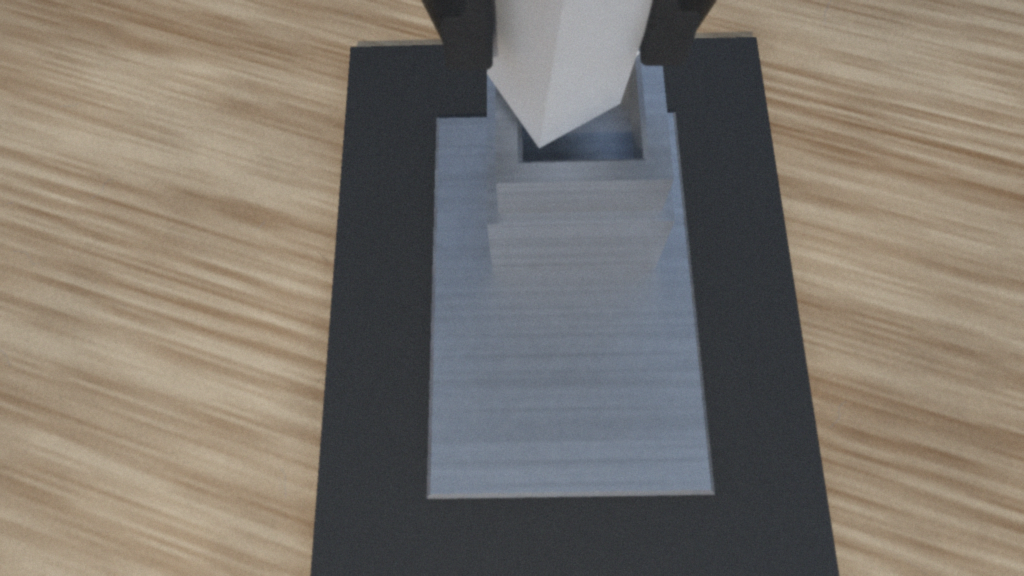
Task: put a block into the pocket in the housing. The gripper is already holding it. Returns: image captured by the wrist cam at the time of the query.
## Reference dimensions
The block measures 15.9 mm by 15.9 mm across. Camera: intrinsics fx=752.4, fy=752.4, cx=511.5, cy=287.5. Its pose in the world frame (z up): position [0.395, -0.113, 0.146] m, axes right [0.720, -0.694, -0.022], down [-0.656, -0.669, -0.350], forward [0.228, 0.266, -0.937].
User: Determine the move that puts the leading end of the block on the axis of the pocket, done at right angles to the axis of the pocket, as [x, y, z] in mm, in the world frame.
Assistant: [1.6, -4.8, 0.0]
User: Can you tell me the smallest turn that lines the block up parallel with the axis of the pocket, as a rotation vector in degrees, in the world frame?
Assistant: [-5, -1, 0]
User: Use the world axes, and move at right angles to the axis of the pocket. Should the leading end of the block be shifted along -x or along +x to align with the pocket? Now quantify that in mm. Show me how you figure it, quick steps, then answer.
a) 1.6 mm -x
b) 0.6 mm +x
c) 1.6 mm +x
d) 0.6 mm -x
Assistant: Move right ≈ 4.7 mm, along [0.65, -0.76, 0.00]
Move to the far side ≈ -1.9 mm, along [0.76, 0.65, 0.00]
x: 4.7 × 0.65 + -1.9 × 0.76 = 1.6 mm
So: c
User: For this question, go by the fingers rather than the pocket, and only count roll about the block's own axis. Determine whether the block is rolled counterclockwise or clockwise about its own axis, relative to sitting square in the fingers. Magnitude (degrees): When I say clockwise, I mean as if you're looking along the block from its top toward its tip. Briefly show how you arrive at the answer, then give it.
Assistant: Across its tip, its midline runs from (512, 110) to (593, 67)
Square in the fingers, that would run from (505, 88) to (601, 89)
So it's rolled about 31° counterclockwise
So: counterclockwise, 31°
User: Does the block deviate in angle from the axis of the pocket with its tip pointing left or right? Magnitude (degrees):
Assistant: left, 4°
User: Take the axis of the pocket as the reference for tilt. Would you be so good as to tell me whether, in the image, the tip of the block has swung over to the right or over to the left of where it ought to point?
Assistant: It has swung 4° over to the left.
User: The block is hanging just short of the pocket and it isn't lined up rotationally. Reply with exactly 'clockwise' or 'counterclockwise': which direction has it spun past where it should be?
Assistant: counterclockwise
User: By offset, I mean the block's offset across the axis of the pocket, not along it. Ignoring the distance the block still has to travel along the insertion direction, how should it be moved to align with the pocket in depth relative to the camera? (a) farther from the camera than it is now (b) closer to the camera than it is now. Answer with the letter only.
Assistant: b
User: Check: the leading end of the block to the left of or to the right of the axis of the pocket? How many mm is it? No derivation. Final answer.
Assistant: left, 4.7 mm
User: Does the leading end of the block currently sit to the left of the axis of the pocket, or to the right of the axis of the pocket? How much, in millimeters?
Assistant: left, 4.7 mm
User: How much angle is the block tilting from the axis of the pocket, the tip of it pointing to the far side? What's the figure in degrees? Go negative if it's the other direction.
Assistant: +3
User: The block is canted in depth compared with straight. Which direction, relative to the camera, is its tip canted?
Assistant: Away from the camera
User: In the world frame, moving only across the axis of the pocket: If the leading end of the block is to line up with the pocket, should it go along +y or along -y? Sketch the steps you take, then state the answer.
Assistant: Move right ≈ 4.7 mm, along [0.65, -0.76, 0.00]
Move to the far side ≈ -1.9 mm, along [0.76, 0.65, 0.00]
y: 4.7 × -0.76 + -1.9 × 0.65 = -4.8 mm
So: -y
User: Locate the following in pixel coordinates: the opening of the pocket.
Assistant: (580, 105)
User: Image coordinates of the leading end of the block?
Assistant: (553, 88)
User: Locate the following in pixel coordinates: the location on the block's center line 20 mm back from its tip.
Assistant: (567, 9)
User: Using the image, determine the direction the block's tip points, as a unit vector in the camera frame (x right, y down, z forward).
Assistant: [-0.04, 0.30, 0.95]
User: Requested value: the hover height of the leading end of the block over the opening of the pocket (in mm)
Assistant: 1.5 mm
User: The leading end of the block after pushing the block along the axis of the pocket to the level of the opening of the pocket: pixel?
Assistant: (553, 94)
